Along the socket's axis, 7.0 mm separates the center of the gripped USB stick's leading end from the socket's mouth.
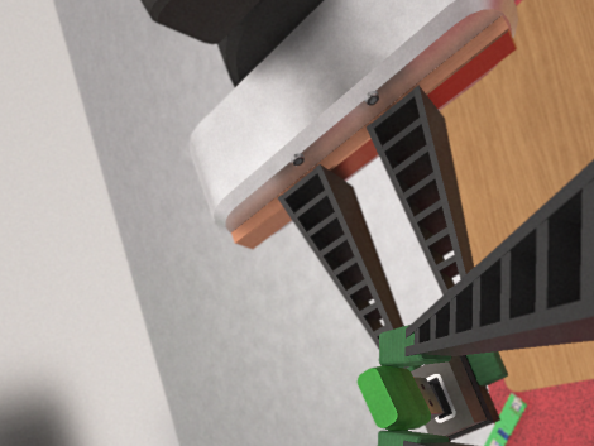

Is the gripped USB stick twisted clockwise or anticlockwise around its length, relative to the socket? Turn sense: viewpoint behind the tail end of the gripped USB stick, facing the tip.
Anticlockwise
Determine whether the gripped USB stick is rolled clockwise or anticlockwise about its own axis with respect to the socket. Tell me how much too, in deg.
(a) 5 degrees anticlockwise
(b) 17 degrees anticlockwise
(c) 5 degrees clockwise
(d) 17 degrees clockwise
a
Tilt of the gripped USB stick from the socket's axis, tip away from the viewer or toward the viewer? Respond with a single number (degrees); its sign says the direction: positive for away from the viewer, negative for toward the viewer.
-2
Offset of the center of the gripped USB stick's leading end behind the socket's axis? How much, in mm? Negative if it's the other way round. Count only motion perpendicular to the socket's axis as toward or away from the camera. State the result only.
0
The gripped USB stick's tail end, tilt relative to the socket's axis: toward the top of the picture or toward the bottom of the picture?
Up
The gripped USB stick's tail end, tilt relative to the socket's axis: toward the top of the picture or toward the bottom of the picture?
Up
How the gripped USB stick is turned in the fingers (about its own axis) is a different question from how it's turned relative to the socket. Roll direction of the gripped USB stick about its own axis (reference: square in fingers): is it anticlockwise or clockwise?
Anticlockwise
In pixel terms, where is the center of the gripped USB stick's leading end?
(428, 398)
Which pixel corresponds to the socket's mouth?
(438, 398)
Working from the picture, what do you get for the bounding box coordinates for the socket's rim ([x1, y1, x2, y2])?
[423, 376, 453, 419]
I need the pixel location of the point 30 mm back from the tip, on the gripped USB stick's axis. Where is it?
(377, 397)
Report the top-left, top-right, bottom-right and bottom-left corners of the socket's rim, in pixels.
(423, 383), (437, 376), (453, 413), (439, 419)
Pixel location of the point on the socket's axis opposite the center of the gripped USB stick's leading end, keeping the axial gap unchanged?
(429, 398)
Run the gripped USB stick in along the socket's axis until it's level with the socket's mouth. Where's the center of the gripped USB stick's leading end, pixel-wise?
(437, 397)
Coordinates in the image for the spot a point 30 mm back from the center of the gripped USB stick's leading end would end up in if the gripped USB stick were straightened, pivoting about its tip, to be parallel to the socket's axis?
(382, 402)
